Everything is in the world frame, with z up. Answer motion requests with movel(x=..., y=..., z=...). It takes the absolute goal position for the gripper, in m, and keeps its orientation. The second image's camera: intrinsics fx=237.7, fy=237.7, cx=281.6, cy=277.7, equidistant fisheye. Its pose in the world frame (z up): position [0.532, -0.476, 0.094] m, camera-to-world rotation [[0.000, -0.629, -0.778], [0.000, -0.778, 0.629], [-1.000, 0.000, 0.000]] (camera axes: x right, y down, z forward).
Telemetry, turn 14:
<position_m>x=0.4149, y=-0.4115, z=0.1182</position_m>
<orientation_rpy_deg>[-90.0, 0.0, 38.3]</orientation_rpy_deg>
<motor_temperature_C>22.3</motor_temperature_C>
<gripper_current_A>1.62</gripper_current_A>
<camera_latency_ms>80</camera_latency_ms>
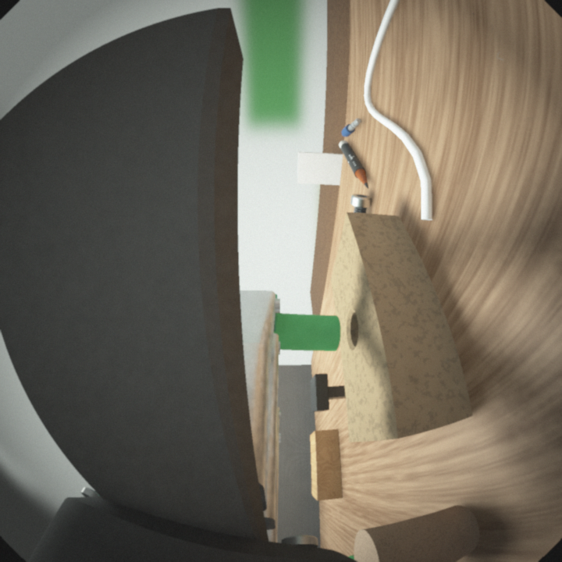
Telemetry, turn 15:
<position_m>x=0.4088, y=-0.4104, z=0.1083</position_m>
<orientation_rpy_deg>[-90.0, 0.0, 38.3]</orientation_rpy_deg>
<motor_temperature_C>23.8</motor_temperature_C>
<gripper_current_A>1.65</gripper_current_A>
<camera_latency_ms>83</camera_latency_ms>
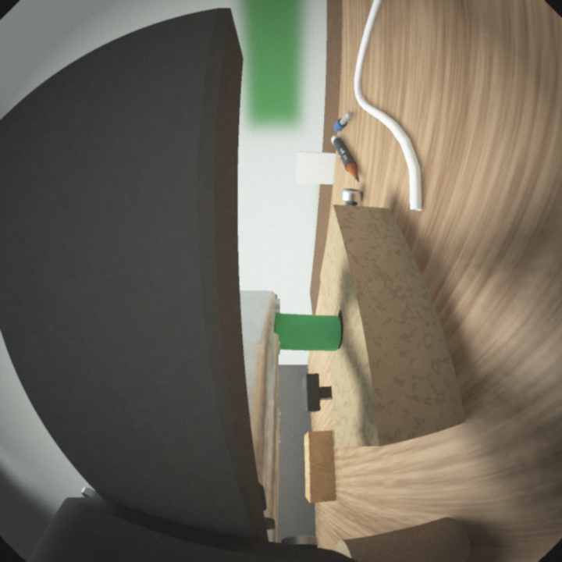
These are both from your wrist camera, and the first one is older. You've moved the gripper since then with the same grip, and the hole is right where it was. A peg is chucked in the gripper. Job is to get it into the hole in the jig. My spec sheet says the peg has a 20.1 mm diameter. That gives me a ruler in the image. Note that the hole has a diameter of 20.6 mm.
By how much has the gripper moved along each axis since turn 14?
x=-0.0061, y=0.0011, z=-0.0099
